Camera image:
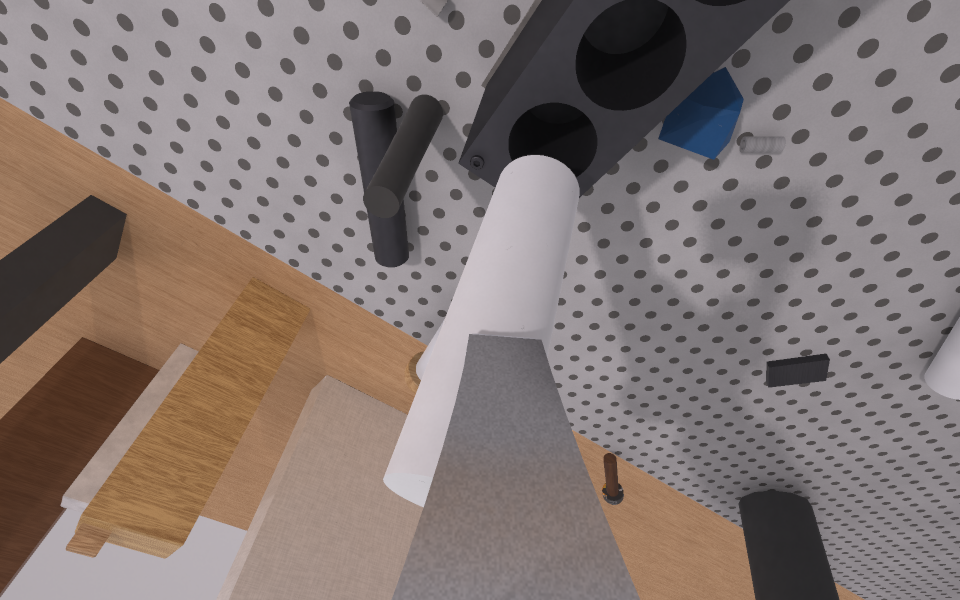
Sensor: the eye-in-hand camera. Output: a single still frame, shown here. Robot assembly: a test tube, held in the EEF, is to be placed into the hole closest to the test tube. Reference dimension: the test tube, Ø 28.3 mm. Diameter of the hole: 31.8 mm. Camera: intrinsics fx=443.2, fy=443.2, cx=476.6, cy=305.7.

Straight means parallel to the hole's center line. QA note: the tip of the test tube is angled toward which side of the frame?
Right
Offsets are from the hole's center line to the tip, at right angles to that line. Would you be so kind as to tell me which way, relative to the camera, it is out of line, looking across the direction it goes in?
Away from the camera
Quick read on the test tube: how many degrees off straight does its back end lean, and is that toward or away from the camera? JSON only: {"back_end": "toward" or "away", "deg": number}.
{"back_end": "away", "deg": 2}
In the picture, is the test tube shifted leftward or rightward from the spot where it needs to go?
It's shifted leftward.
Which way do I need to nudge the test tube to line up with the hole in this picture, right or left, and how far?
Right, 3 mm
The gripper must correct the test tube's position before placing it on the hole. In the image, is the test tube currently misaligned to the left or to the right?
To the left
